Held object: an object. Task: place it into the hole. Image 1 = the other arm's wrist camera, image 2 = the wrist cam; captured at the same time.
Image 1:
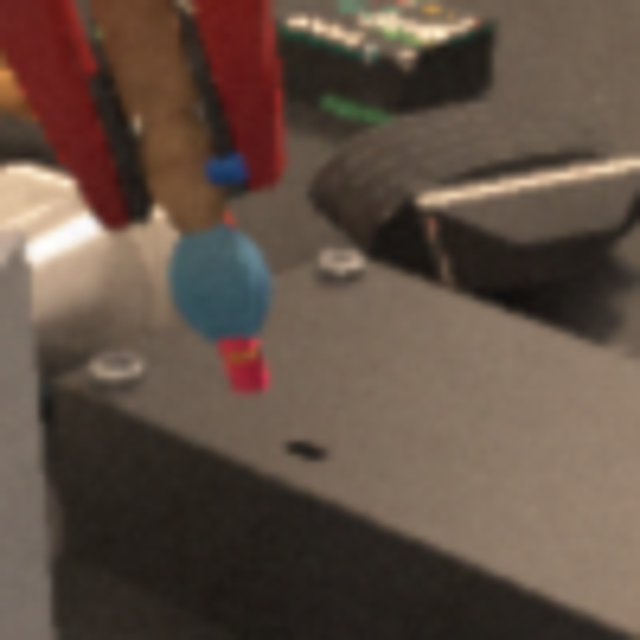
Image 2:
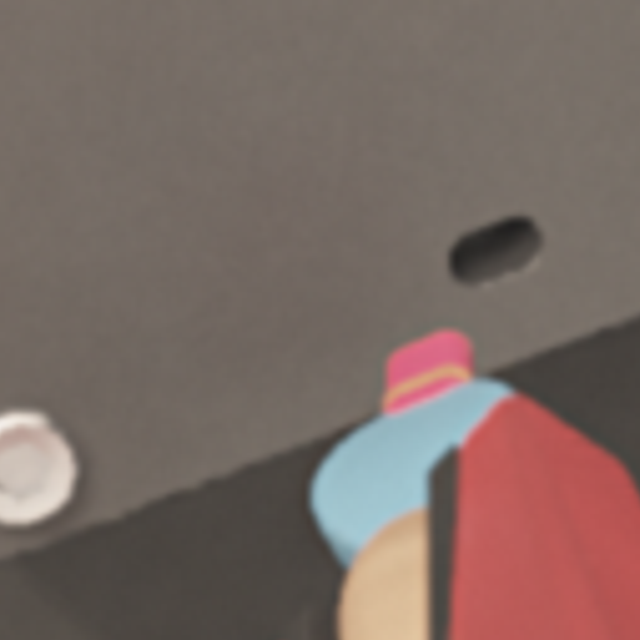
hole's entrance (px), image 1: (306, 450)
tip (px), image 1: (252, 389)
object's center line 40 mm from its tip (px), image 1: (140, 32)
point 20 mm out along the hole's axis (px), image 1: (308, 284)
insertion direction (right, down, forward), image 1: [-0.02, 0.80, 0.60]
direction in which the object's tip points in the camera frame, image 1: [0.28, 0.86, 0.42]
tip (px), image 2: (429, 360)
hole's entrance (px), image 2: (496, 252)
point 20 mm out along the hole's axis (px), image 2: (635, 372)
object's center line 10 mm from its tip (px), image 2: (429, 455)
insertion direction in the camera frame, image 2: [-0.30, -0.44, 0.85]
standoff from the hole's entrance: 6.0 mm
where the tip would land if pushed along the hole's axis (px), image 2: (394, 324)
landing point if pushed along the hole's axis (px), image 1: (252, 437)
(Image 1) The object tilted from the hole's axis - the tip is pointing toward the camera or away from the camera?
toward
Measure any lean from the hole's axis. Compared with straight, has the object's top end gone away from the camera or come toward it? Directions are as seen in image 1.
Away
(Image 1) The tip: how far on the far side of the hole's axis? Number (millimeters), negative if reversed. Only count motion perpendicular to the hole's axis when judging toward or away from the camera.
3.0
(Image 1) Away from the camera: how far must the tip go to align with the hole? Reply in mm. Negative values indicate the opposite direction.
-3.0
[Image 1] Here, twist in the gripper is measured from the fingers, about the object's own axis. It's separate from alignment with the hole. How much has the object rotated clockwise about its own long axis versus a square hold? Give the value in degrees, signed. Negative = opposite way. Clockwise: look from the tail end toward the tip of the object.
26.6
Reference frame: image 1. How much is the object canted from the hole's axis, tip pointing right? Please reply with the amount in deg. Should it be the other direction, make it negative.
17.1
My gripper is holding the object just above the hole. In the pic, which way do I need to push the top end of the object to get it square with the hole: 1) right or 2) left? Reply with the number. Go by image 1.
1
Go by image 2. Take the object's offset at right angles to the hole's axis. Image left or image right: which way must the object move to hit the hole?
Image right
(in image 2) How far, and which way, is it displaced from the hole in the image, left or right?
5.8 mm left
